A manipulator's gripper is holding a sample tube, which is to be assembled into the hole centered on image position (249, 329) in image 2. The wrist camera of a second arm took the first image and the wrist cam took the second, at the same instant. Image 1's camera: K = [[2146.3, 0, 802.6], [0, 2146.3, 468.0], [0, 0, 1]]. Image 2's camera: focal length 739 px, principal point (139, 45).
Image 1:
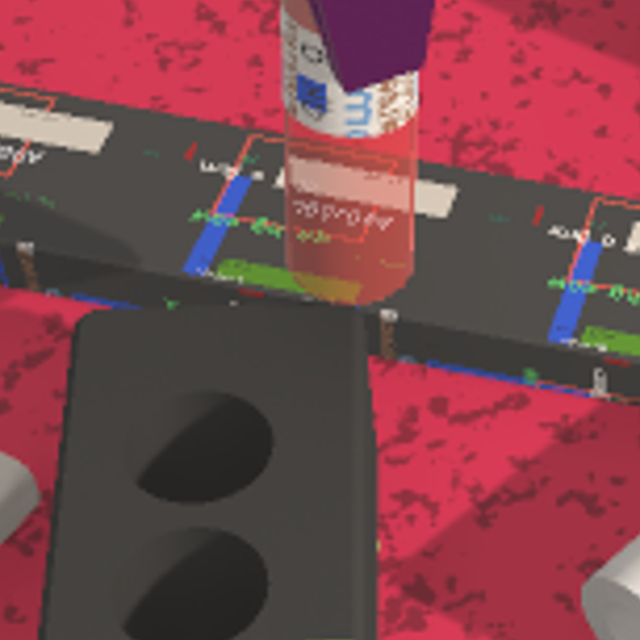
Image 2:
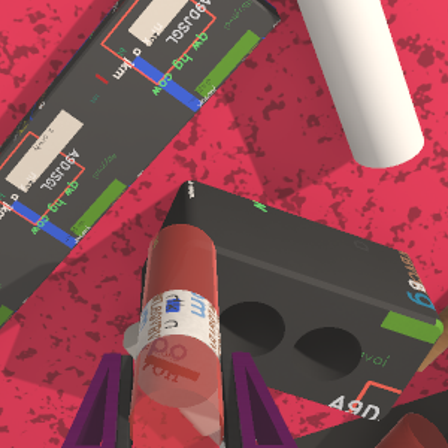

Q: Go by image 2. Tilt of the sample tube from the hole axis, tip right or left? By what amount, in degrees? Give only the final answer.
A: 2° right
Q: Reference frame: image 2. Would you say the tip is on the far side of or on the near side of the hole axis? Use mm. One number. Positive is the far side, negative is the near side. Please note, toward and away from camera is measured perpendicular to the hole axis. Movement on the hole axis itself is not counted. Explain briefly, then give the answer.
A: Image 2: tip at (182, 251), hole at (249, 329)
Image 1: tip at (350, 268), hole at (198, 446)
Let g be the gap along the axis, d the offset away from image 2's camera, and s the offset to the right in image 2
s ≈ -14.4 mm
In image 2 it looks -18.7 mm out along the axis: 0.68 g + 0.73 d + 0.04 s = -18.7
In image 1 it looks 23.0 mm across the axis (right is positive): -0.96 d + 0.28 s = 23.0
Solving: g = 3.6 mm, d = -28.2 mm
Answer: -28.2
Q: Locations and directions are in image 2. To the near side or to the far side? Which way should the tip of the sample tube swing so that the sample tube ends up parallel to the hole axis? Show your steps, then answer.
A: If it were straight, the sample tube would be seen about 37° from end-on
It's seen about 31° from end-on
Its back end leans 37 - 31 = 6° to the near side, so its tip points to the far side
Answer: near side
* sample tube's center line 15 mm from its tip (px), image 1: (350, 176)
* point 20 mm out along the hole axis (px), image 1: (175, 335)
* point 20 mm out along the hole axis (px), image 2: (259, 393)
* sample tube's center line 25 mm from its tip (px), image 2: (179, 317)
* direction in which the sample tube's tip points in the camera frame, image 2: [0.07, -0.27, 0.96]
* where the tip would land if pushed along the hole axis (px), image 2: (181, 242)
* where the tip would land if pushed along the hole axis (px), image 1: (352, 288)
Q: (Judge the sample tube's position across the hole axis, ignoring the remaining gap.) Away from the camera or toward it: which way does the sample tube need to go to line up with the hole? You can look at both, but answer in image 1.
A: toward
